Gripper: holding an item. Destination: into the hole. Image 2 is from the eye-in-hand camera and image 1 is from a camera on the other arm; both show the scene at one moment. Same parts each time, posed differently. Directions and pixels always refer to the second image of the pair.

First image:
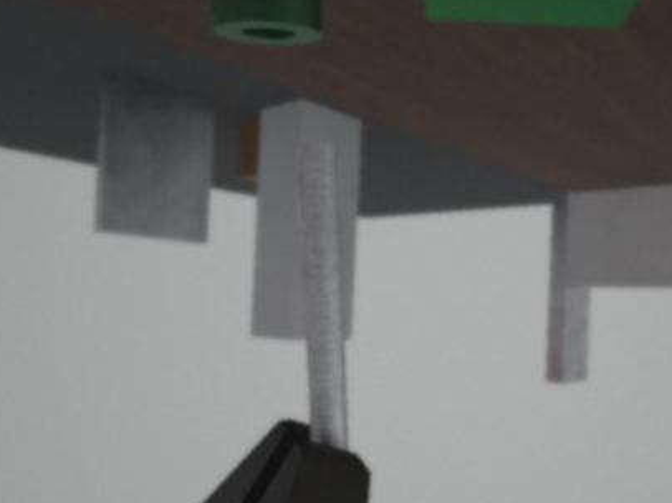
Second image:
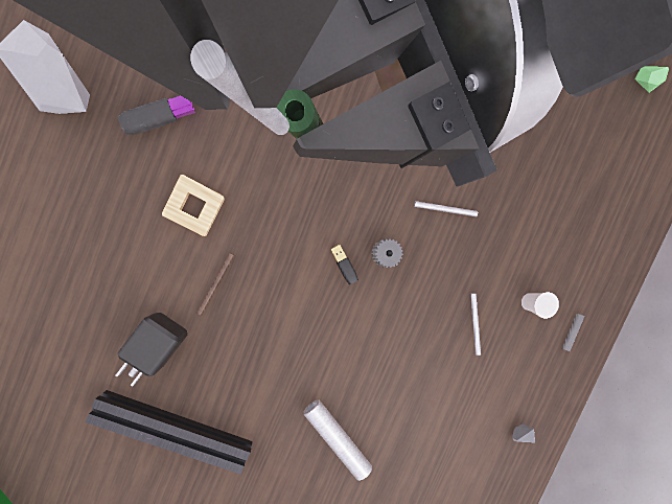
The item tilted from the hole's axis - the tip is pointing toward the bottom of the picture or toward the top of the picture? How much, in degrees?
0°
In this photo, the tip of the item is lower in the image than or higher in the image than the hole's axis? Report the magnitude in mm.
5.8 mm lower
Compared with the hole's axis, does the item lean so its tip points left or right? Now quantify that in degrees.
0°
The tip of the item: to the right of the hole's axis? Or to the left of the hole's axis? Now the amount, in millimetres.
2.5 mm left
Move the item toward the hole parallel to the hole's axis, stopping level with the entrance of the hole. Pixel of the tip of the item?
x=287, y=131

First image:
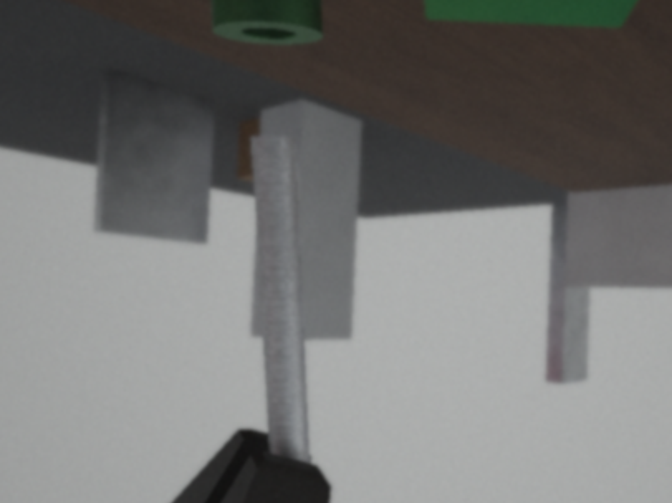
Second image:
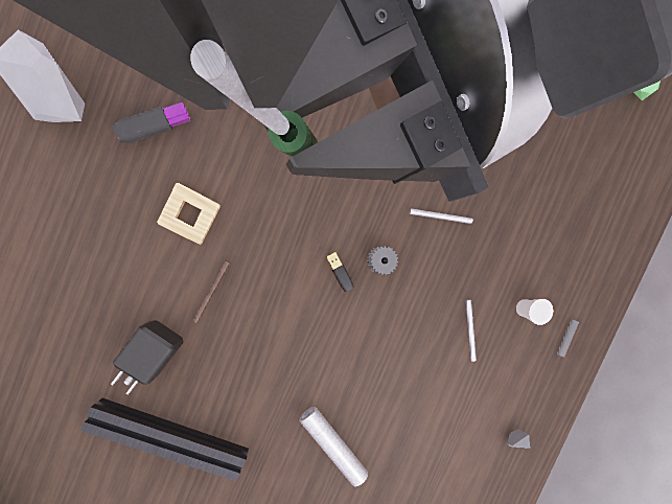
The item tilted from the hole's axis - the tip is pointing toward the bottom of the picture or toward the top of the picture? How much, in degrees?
0°
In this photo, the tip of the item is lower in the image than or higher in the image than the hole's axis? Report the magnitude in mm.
0.0 mm
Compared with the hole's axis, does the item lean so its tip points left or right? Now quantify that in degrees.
0°
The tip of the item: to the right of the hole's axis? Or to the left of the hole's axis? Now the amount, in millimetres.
0.1 mm left
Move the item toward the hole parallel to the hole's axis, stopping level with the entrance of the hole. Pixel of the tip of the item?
x=287, y=131

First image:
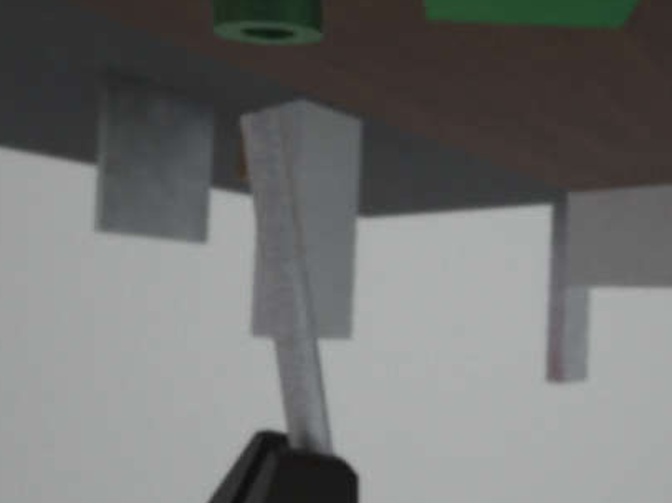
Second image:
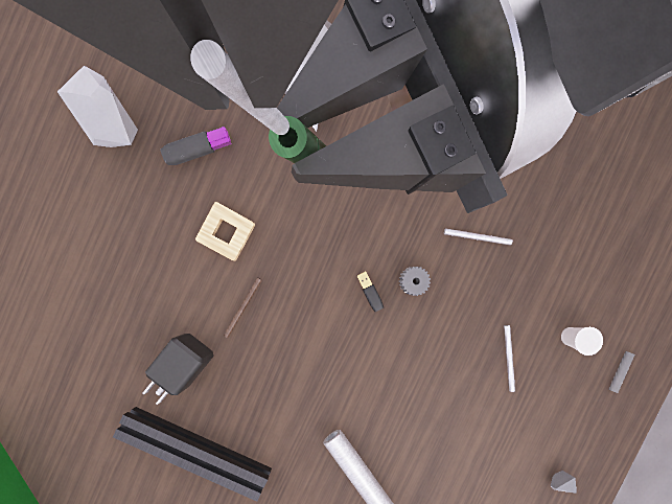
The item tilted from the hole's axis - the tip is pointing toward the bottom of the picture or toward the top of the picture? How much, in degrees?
4° up
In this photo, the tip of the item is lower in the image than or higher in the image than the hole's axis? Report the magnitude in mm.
1.3 mm higher
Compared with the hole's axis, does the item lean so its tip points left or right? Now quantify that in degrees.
7° left
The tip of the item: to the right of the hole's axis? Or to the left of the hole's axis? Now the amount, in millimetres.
0.7 mm right
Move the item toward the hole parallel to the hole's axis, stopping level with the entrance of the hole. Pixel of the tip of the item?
x=289, y=132

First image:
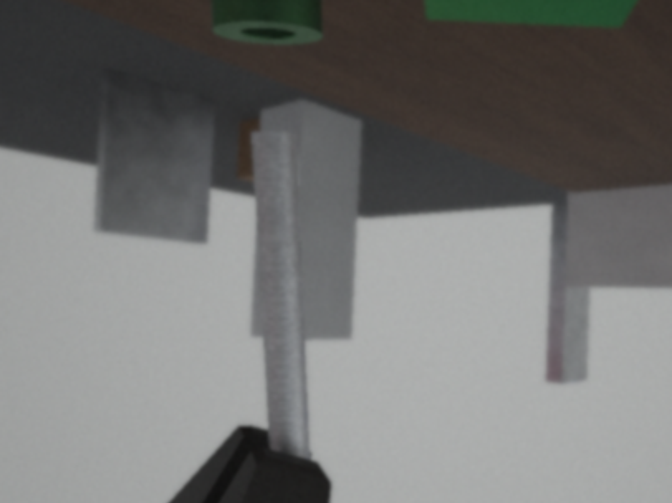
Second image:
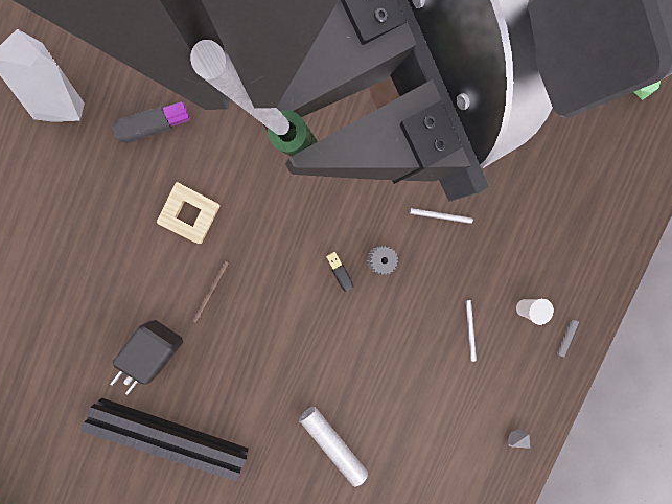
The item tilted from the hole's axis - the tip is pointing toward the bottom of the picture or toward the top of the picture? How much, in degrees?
0°
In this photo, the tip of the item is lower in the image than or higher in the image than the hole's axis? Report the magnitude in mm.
0.0 mm
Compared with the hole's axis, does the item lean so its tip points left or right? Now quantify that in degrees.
0°
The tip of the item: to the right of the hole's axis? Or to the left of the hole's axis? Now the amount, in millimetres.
0.0 mm
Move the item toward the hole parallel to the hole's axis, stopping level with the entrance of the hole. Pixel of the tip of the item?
x=286, y=131
